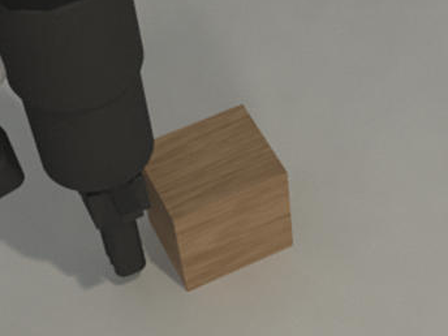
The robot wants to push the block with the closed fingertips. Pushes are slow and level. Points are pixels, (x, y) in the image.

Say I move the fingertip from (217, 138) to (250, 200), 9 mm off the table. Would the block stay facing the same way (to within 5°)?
No.
